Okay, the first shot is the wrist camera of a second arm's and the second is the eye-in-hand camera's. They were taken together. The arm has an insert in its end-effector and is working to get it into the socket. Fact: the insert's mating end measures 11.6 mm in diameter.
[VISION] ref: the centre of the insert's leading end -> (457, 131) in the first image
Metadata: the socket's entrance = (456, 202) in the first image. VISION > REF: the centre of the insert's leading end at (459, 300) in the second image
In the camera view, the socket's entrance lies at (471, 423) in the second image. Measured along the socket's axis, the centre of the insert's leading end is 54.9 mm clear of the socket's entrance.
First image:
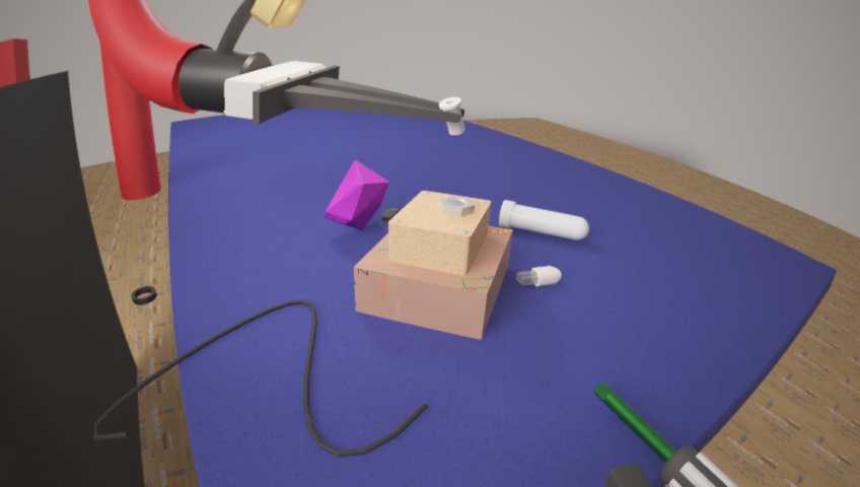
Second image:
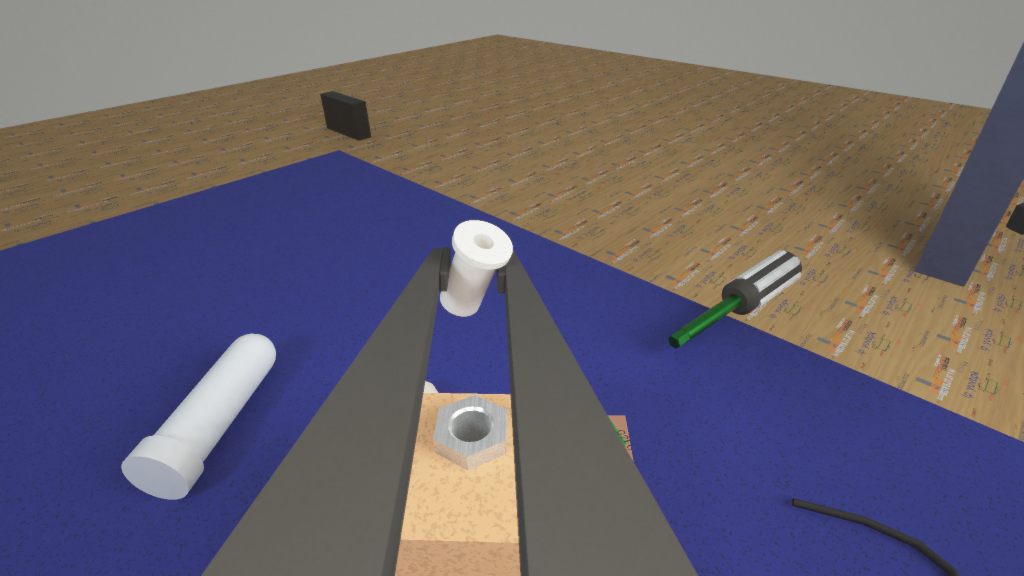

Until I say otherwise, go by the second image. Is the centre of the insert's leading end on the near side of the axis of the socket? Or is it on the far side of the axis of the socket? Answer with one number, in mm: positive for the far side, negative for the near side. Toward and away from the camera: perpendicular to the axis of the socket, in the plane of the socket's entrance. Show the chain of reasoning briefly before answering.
The second image: tip at (459, 300), socket at (471, 423)
The first image: tip at (457, 131), socket at (456, 202)
Let g be the gap along the axis, d the offset away from the second image's camera, and s the offset to the right in the second image
s ≈ -0.4 mm
In the second image it looks 34.4 mm out along the axis: 0.67 g + 0.74 d = 34.4
In the first image it looks 51.8 mm out along the axis: 0.94 g - 0.02 d - 0.34 s = 51.8
Solving: g = 54.9 mm, d = -3.2 mm
Final answer: -3.2
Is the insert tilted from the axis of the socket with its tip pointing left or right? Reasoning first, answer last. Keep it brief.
Tip at (459, 300)
20 mm back along its center line: (479, 251)
If it were straight, that would be at (454, 238)
The difference has a component of 23.5 px right
At about 3.82 px/mm, that's 23.5 / 3.82 = 6.2 mm
Its tail end leans asin(6.2 / 20) = 18° that way, so its tip points left
Final answer: left
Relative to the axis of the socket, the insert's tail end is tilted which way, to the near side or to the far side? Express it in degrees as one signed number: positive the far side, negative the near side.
-15
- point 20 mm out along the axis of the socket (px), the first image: (458, 177)
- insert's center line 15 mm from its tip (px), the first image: (452, 113)
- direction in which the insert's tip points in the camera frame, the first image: [0.25, 0.73, 0.64]
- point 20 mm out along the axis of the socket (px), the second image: (467, 381)
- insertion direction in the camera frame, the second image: [0.01, 0.83, 0.56]
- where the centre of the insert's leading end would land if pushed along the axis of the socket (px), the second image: (470, 431)
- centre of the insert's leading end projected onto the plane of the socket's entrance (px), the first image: (452, 201)
